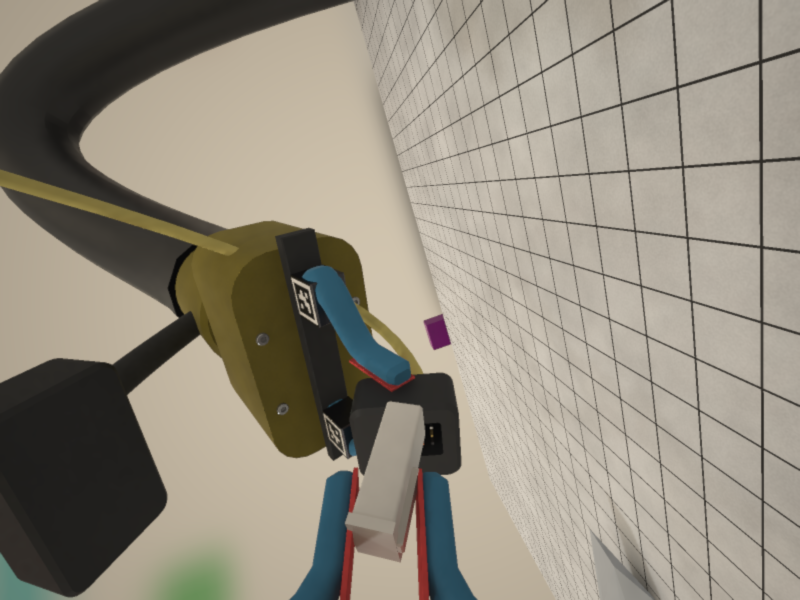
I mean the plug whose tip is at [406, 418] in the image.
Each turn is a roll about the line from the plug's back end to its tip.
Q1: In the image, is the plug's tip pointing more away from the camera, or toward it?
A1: Away
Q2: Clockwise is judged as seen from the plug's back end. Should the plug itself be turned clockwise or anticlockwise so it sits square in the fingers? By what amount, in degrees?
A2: Clockwise, 8°
